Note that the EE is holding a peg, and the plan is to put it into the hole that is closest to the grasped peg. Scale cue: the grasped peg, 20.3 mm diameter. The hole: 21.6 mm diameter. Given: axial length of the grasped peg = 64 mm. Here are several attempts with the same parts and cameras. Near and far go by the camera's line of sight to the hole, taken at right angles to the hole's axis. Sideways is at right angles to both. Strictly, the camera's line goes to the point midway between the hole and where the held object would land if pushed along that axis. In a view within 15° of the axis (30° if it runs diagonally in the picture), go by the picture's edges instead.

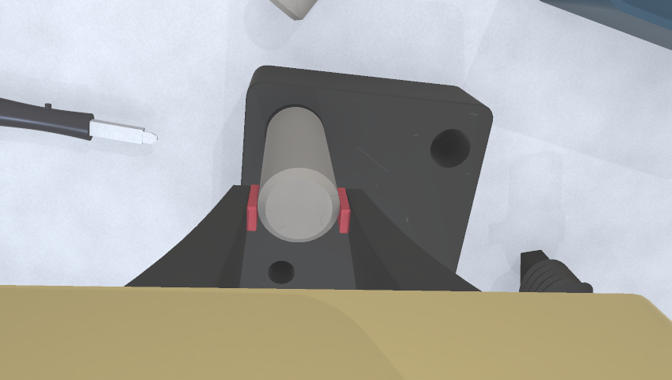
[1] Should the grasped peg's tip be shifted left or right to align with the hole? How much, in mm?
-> left, 0.3 mm
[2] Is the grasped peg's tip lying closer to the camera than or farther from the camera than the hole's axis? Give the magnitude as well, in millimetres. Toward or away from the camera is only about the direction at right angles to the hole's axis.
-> closer, 0.1 mm
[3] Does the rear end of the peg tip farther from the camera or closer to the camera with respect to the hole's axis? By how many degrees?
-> 0°
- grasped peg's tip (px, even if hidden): (295, 133)
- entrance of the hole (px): (294, 133)
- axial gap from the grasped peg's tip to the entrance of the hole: 0.2 mm

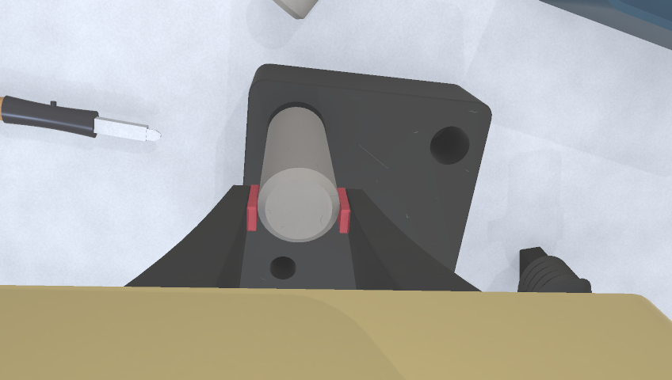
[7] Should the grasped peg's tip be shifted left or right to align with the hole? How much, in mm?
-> 0.0 mm
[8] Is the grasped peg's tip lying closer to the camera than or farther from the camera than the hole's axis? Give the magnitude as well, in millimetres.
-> 0.0 mm
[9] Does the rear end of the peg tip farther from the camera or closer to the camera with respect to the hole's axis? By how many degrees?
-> 0°
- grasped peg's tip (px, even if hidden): (296, 133)
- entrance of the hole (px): (296, 131)
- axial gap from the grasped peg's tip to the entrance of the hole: 3.3 mm

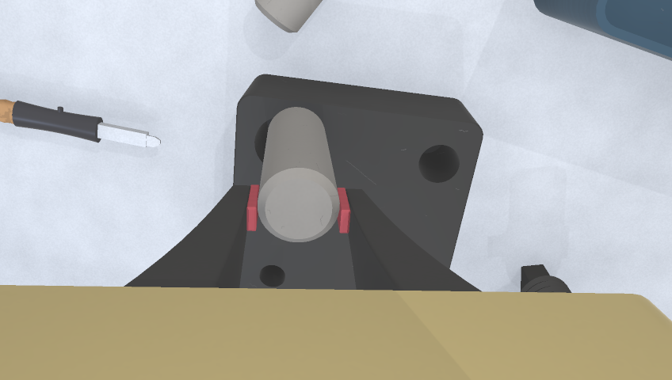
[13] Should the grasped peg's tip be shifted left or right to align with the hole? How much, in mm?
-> left, 3.2 mm
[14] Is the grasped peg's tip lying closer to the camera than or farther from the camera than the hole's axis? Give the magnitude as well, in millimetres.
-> closer, 6.7 mm
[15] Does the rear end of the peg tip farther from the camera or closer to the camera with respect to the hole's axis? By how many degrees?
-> closer, 3°
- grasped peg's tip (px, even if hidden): (296, 133)
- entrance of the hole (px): (283, 144)
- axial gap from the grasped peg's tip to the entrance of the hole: 3.1 mm

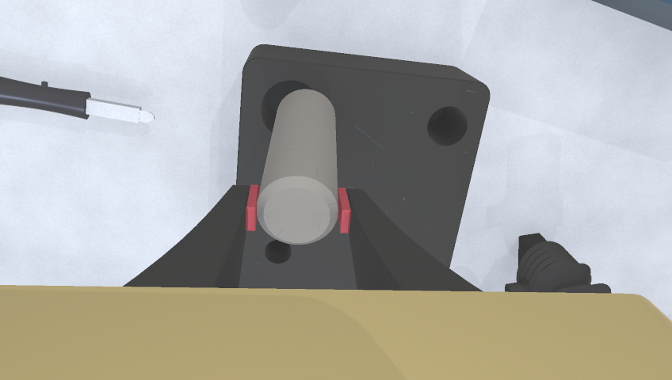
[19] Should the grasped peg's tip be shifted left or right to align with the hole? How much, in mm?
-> left, 5.2 mm
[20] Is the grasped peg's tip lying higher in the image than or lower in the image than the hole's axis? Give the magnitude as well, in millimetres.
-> lower, 0.6 mm
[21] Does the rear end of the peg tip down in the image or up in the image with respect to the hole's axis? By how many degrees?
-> down, 8°
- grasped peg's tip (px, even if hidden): (306, 114)
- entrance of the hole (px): (291, 110)
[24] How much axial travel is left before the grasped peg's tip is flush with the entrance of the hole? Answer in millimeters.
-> Can't tell exactly when looking along the axis: about 0 to 12 mm. A look from the side would help.

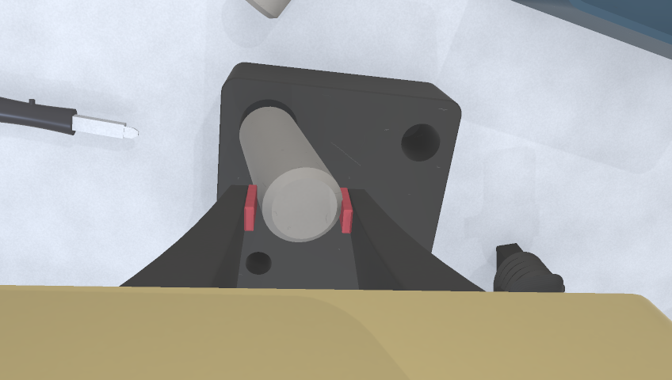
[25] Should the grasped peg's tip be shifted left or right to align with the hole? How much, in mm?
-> right, 0.1 mm
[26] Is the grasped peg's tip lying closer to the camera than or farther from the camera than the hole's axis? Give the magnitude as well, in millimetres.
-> closer, 0.6 mm
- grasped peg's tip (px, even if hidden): (267, 133)
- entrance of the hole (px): (269, 128)
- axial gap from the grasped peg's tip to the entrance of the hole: 8.7 mm

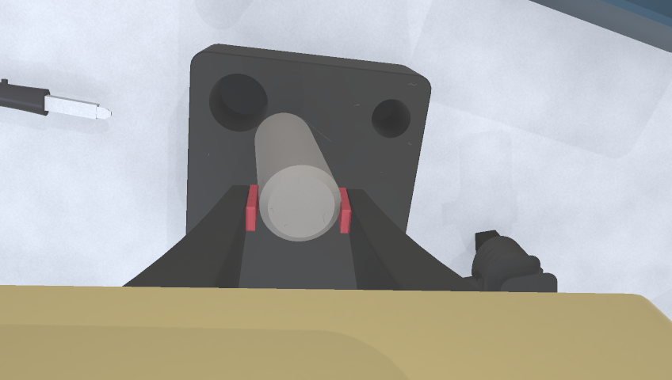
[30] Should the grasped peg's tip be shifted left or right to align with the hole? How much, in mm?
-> left, 16.2 mm
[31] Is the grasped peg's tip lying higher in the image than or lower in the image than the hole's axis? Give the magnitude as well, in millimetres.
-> lower, 11.0 mm
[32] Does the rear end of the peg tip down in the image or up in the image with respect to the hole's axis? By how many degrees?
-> 0°
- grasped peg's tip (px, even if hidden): (283, 139)
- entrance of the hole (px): (238, 103)
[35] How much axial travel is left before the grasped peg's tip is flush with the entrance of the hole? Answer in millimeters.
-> Can't tell exactly when looking along the axis: about 0 to 21 mm. A look from the side would help.

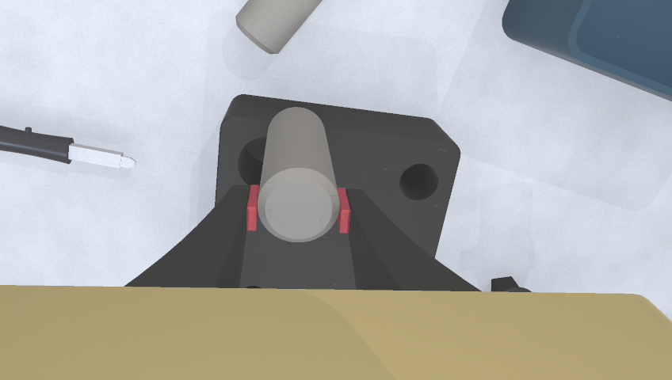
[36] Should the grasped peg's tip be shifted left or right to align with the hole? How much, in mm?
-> left, 9.9 mm
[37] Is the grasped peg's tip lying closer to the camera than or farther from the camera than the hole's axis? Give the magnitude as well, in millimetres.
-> closer, 13.2 mm
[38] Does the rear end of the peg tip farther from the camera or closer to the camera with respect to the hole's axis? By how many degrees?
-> 0°
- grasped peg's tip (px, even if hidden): (296, 133)
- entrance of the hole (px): (267, 165)
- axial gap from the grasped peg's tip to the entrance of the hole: 1.7 mm

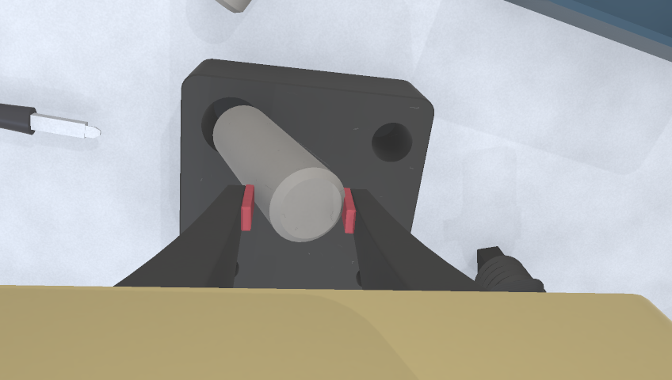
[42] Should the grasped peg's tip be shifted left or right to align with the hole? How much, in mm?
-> left, 3.3 mm
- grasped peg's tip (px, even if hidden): (240, 132)
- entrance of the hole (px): (232, 127)
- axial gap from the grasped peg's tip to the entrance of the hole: 4.1 mm
